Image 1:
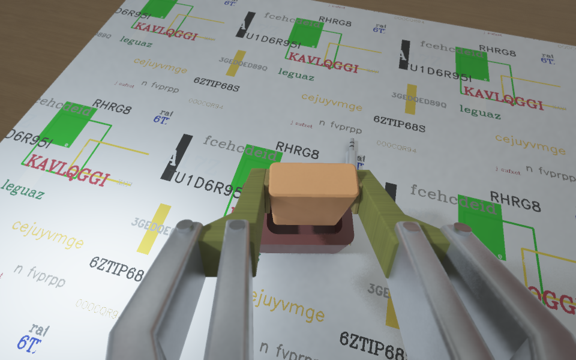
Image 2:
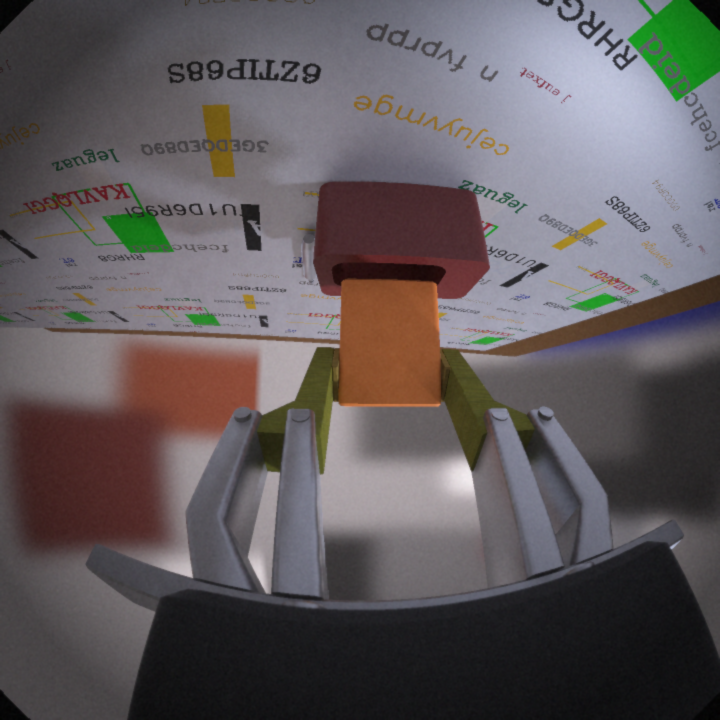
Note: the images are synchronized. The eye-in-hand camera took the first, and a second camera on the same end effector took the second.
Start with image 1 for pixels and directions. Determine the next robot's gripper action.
It's lined up and straight, so slide it straight in.
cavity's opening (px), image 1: (304, 214)
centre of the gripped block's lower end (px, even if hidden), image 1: (304, 212)
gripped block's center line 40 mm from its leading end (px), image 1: (312, 184)
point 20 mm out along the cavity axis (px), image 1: (307, 203)
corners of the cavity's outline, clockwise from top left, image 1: (267, 195), (340, 196), (343, 234), (266, 234)
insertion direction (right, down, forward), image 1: [-0.01, 0.41, 0.91]
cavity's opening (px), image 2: (388, 276)
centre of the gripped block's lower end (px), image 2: (388, 286)
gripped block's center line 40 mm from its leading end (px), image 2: (389, 390)
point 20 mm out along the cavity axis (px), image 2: (389, 325)
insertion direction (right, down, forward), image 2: [0.01, -0.99, 0.16]
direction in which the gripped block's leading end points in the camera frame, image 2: [0.01, -0.99, 0.15]
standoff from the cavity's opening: 4.2 mm
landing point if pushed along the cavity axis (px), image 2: (388, 276)
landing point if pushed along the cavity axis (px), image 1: (304, 214)
